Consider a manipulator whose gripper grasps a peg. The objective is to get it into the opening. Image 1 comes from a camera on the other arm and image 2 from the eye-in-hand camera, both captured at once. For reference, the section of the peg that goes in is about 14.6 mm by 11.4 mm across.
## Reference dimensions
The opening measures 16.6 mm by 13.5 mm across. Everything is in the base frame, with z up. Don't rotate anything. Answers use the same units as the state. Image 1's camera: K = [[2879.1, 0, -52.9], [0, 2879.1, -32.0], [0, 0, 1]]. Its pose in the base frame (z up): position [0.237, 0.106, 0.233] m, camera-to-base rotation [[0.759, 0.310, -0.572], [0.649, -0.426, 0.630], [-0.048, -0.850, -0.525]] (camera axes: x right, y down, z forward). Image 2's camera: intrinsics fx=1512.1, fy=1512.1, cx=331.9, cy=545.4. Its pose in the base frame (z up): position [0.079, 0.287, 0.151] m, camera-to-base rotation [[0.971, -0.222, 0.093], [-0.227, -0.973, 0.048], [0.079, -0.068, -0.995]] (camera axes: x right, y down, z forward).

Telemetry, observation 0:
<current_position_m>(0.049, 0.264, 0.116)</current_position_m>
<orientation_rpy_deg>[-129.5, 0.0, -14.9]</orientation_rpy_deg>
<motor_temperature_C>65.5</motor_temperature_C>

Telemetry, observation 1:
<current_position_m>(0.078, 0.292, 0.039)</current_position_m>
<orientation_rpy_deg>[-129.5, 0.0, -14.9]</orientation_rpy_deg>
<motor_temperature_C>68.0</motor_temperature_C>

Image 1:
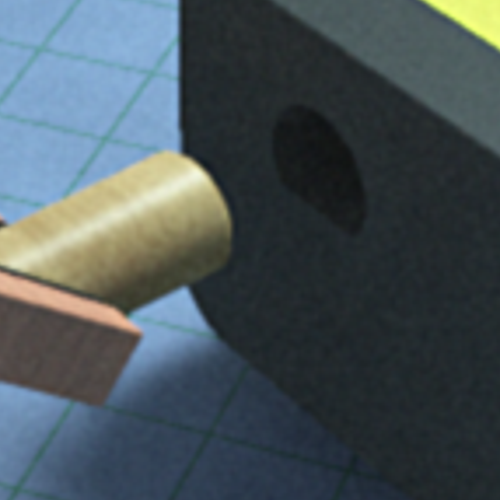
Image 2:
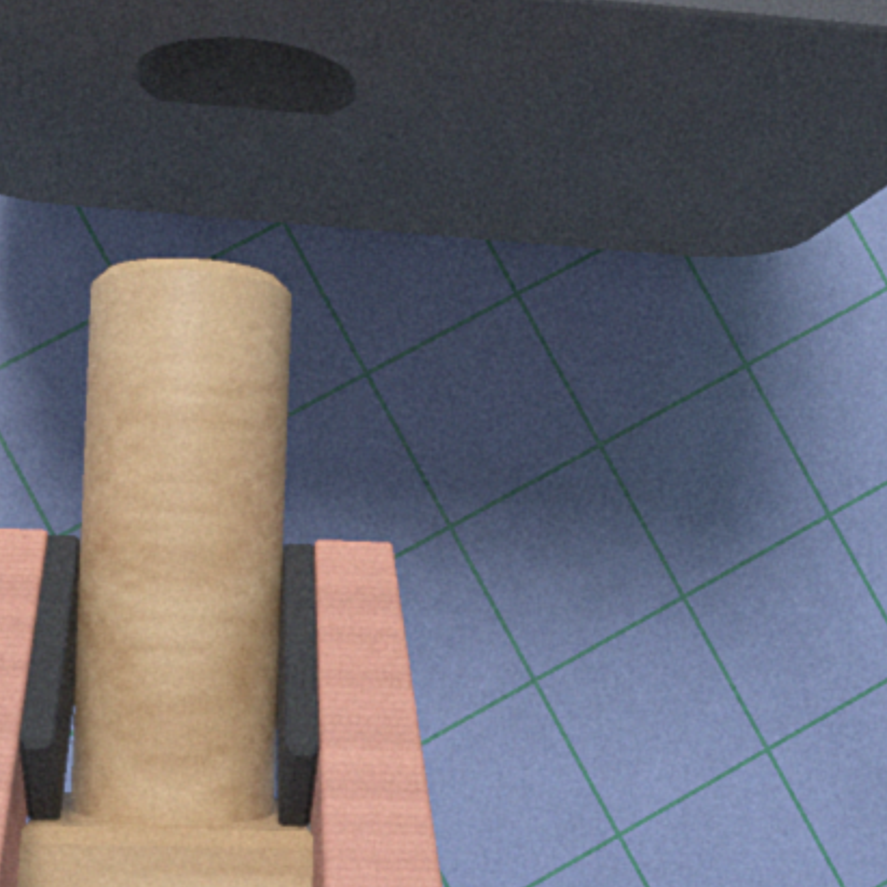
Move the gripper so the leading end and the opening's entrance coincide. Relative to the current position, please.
(0.007, 0.013, 0.000)
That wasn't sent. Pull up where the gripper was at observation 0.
(0.049, 0.264, 0.116)
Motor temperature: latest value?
68.0 C
